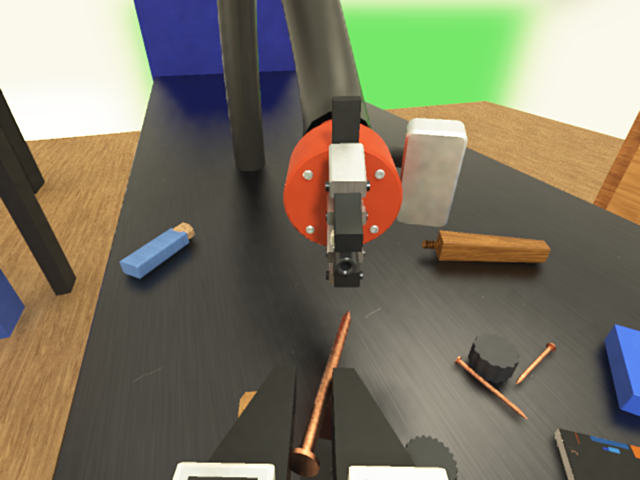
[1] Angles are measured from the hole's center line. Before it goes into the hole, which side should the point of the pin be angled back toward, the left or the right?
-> It should be angled back toward the left.

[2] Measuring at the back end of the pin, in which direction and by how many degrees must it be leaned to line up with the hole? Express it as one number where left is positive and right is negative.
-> -12.7°

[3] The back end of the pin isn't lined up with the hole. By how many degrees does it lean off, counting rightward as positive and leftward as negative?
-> -12.7°

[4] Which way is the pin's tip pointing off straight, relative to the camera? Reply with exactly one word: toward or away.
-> away
